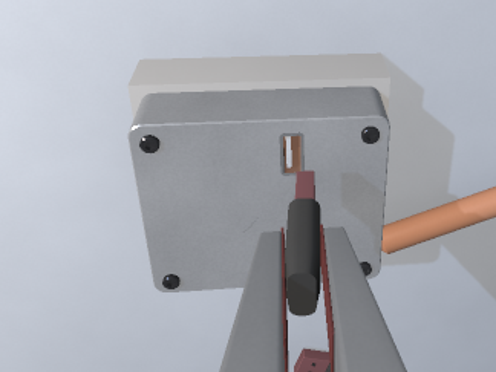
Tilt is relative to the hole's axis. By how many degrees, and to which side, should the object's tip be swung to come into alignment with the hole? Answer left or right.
4 degrees, left

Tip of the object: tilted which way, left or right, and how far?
4° to the right

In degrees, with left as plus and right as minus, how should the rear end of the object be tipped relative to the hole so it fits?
-4°

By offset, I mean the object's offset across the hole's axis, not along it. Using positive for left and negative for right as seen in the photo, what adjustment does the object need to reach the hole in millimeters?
+3.1 mm

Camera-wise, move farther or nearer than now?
Nearer

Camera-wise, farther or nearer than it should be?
Farther
